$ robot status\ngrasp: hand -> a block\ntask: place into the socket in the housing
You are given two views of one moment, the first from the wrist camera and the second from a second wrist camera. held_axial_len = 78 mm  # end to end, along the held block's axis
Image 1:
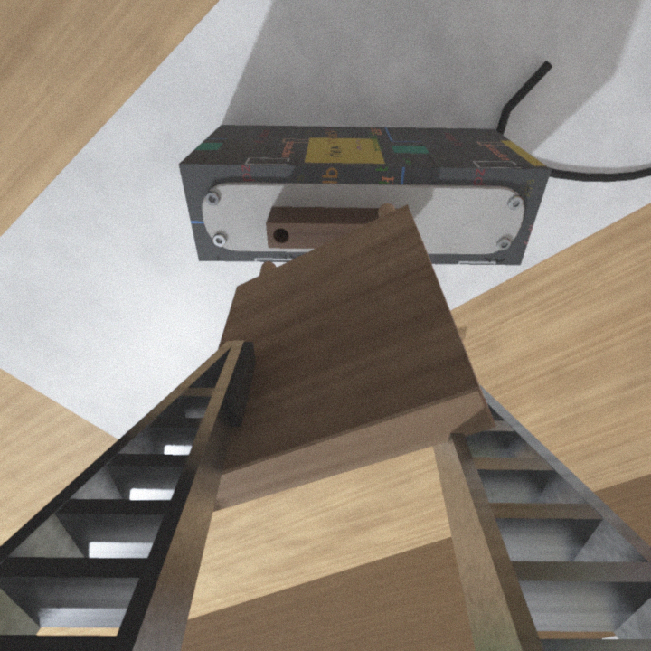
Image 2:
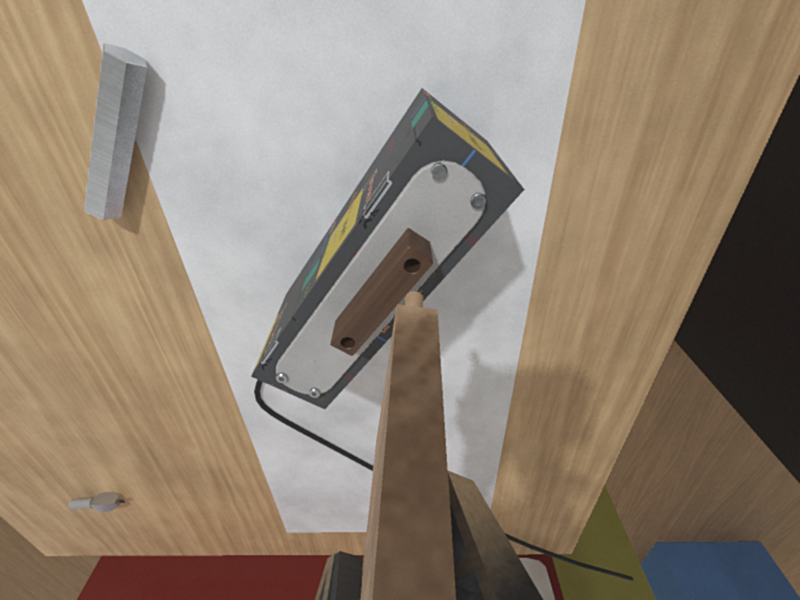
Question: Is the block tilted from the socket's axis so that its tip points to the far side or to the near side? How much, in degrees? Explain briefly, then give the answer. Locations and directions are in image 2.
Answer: If it were straight, the block would be seen about 42° from end-on
It's seen about 42° from end-on
Its back end leans 42 - 42 = 0°
Answer: 0 degrees

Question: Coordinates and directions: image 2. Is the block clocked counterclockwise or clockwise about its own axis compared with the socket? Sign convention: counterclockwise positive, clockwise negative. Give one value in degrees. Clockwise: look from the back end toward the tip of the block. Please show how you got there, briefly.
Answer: Across its tip, its midline runs from (396, 350) to (412, 352)
Matched to the socket, that would run from (398, 347) to (410, 354)
So it's rolled about 28° counterclockwise
Answer: 28

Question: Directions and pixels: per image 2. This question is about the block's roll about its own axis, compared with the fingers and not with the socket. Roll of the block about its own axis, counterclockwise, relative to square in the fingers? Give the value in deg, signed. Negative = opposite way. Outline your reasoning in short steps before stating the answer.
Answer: Across its tip, its midline runs from (396, 350) to (412, 352)
Square in the fingers, that would run from (398, 347) to (410, 354)
So it's rolled about 28° counterclockwise
Answer: 28

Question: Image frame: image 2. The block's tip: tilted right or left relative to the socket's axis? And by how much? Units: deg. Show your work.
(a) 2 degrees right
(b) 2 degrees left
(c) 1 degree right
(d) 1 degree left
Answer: Tip at (404, 351)
50 mm back along its center line: (396, 509)
If it were straight, that would be at (406, 510)
The difference has a component of 9.9 px left
At about 4.7 px/mm, that's 9.9 / 4.7 = 2.1 mm
Its back end leans asin(2.1 / 50) = 2° that way, so its tip points right
Answer: a

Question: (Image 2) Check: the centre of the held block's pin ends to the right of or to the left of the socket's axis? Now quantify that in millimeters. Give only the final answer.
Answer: Right, 9.4 mm

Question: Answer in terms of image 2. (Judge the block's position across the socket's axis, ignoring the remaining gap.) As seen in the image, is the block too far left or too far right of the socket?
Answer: Too far right

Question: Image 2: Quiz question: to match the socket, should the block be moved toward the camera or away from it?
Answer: Toward it

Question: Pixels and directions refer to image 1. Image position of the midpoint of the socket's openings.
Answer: (337, 236)

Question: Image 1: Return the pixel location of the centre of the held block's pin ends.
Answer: (325, 240)

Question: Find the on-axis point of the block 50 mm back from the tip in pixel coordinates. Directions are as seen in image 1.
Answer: (325, 346)

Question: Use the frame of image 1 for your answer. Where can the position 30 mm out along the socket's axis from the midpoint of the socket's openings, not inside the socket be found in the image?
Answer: (338, 277)

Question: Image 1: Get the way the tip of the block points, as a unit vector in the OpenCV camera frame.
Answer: [-0.02, -0.63, 0.77]

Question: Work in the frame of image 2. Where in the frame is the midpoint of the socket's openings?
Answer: (377, 307)

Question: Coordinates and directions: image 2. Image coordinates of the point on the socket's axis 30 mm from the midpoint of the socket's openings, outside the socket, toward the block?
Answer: (373, 366)

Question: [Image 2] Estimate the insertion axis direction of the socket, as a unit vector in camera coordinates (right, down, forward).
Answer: [0.01, -0.56, 0.83]

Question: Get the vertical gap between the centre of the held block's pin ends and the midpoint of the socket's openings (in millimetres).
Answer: 21.7 mm

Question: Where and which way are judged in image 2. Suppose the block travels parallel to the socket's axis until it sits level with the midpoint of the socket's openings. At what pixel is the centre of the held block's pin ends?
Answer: (403, 310)

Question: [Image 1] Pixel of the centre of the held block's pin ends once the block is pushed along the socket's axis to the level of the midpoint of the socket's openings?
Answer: (326, 213)
